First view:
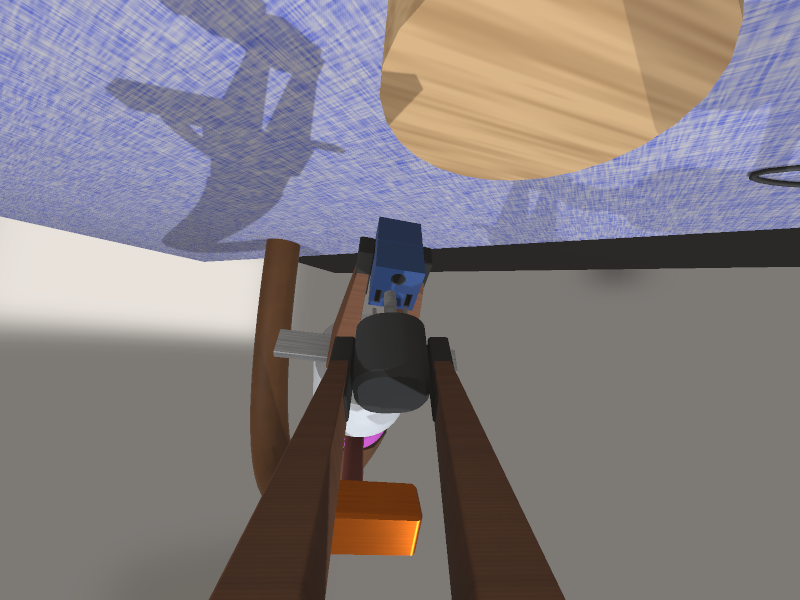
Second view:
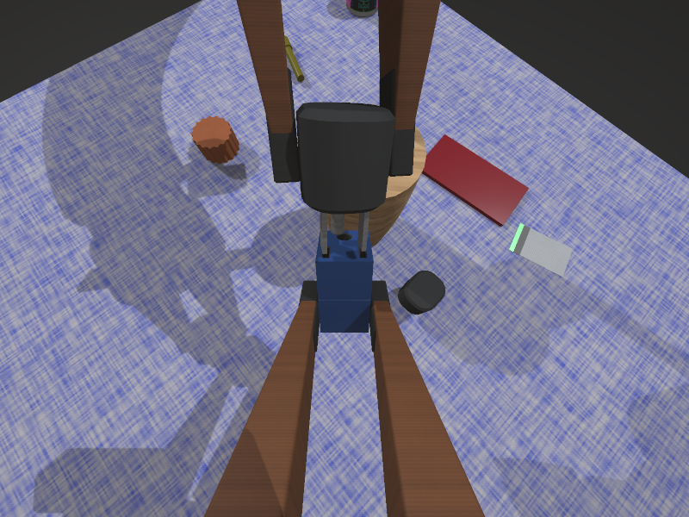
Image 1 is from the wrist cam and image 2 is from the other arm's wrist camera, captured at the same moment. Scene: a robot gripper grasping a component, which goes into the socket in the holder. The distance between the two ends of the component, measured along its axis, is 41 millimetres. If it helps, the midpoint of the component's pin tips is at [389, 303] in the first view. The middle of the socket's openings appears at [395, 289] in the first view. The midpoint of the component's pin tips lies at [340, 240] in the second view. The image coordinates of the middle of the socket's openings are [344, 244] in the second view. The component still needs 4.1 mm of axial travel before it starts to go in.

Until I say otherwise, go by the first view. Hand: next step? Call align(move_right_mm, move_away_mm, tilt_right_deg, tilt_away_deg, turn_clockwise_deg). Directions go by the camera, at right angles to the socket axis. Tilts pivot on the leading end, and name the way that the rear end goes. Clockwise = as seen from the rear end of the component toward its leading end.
align(2.2, -3.8, -2, 0, 10)
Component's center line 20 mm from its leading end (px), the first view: [390, 343]
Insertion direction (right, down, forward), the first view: [-0.01, -0.72, 0.69]
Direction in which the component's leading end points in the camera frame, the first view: [-0.04, -0.72, 0.69]
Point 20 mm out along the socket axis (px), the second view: [344, 192]
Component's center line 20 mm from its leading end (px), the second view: [341, 183]
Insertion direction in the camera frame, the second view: [0.00, 0.83, 0.56]
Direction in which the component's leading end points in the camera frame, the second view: [-0.03, 0.83, 0.56]
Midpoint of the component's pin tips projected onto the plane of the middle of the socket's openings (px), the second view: [340, 250]
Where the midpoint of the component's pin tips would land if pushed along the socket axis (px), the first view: [390, 296]
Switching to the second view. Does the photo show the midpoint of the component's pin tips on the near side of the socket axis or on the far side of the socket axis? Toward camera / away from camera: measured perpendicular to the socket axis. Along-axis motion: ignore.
Near side
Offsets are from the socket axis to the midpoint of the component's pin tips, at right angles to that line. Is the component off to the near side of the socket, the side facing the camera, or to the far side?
near
